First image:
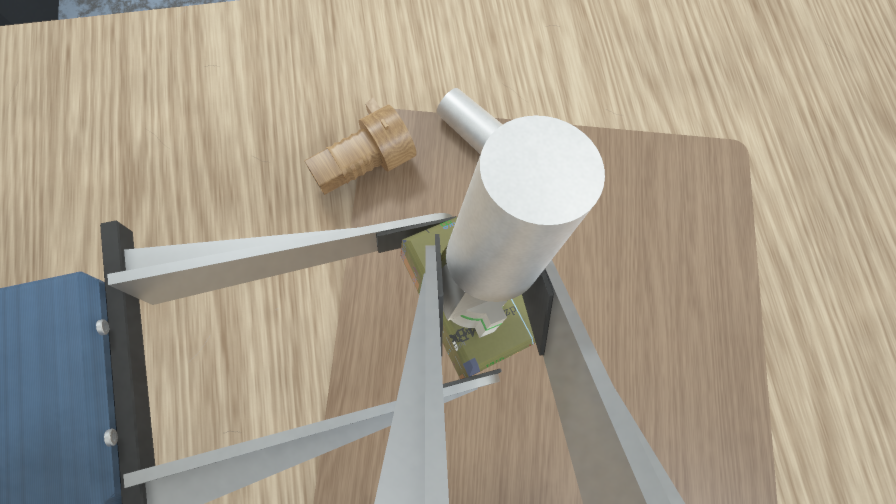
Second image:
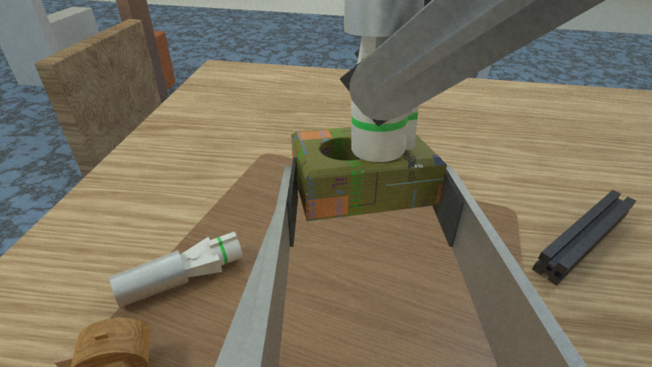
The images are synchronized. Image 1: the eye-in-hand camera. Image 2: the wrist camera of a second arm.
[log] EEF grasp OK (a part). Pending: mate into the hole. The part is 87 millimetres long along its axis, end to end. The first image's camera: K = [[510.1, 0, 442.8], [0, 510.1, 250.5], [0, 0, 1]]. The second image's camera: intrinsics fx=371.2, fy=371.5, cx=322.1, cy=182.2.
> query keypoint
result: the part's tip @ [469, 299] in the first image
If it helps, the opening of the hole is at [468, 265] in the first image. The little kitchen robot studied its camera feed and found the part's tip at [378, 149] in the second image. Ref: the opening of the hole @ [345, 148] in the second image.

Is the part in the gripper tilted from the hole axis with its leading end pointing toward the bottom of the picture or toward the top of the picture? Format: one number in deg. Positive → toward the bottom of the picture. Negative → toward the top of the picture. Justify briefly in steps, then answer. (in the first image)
Leading end at [469, 299]
50 mm back along its center line: [500, 244]
If it were straight, that would be at [504, 251]
The difference has a component of 6.7 px toward the top of the picture
At about 3.95 px/mm, that's 6.7 / 3.95 = 1.7 mm
Its rear end leans asin(1.7 / 50) = 2° that way, so its leading end points toward the bottom of the picture
Answer: 2
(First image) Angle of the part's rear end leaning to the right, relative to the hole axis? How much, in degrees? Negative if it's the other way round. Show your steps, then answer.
Leading end at [469, 299]
50 mm back along its center line: [500, 244]
If it were straight, that would be at [504, 251]
The difference has a component of 4.1 px to the left
At about 4.09 px/mm, that's 4.1 / 4.09 = 1.0 mm
Its rear end leans asin(1.0 / 50) = 1° that way, so its leading end points to the right
Answer: -1
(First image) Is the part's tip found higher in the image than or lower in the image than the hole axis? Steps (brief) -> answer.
Leading end at [469, 299], hole at [468, 265]
Gap along the axis ≈ 0.5 mm
Pushed straight in, it lands at [469, 299]
Its miss has a component of 34.5 px toward the bottom of the picture
Scale that way ≈ 2.88 px/mm
Offset = 34.5 / 2.88 = 12.0 mm
Answer: Lower
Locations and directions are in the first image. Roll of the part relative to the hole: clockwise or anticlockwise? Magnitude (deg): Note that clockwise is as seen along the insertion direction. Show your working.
Across its leading end, its midline runs from [456, 270] to [483, 329]
Matched to the hole, that would run from [455, 271] to [485, 328]
So it's rolled about 3° clockwise
Answer: Clockwise, 3°
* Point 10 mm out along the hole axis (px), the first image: [473, 256]
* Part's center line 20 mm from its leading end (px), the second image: [380, 97]
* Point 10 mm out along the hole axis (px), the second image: [346, 122]
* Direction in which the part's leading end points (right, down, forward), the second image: [0.04, 0.85, 0.53]
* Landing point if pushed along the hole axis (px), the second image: [377, 151]
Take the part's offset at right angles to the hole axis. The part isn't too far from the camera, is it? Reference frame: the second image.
No, it isn't.
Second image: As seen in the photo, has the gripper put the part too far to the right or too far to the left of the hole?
It has put it too far to the right.
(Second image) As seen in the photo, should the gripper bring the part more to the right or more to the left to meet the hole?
It should bring it more to the left.
